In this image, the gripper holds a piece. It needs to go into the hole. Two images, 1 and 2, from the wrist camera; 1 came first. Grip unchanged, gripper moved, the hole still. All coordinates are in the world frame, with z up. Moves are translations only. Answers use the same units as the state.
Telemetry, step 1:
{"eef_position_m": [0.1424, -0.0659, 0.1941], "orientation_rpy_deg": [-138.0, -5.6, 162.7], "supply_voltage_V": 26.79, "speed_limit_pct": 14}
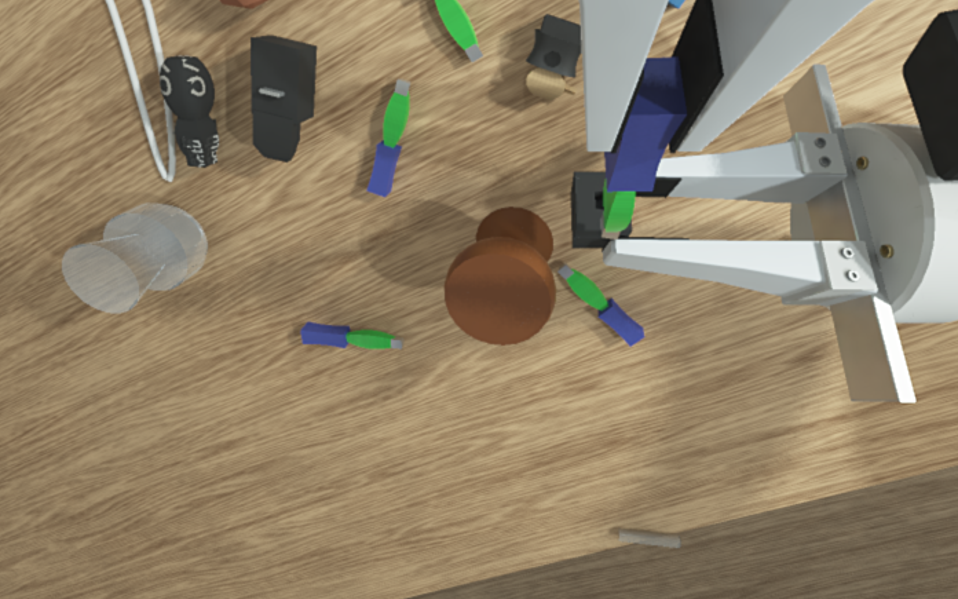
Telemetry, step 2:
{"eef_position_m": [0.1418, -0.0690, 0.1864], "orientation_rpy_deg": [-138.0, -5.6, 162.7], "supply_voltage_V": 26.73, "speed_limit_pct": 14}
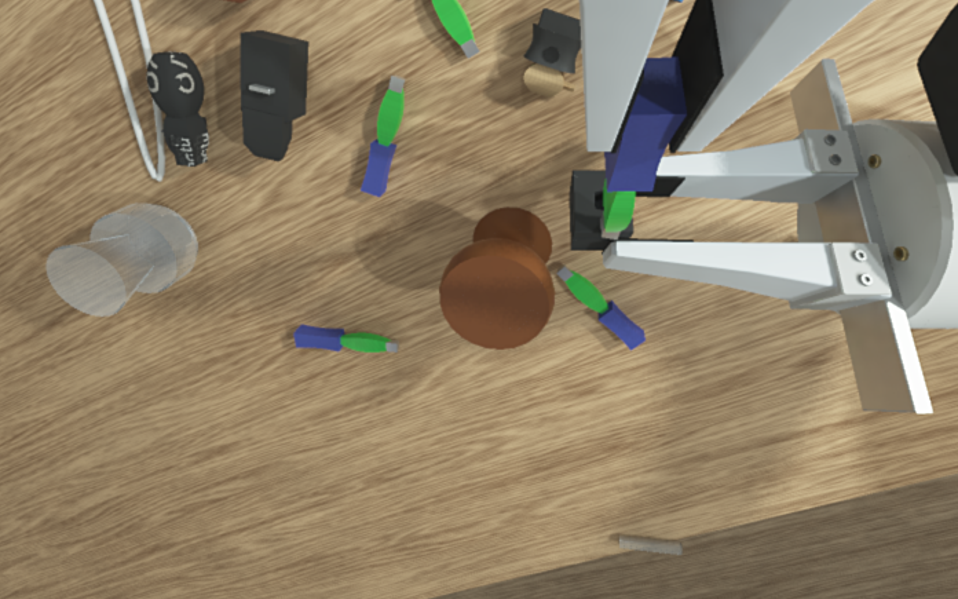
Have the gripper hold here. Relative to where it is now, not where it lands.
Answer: [0.0000, 0.0000, 0.0000]

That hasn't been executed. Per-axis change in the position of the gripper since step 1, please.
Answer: [-0.0006, -0.0031, -0.0077]
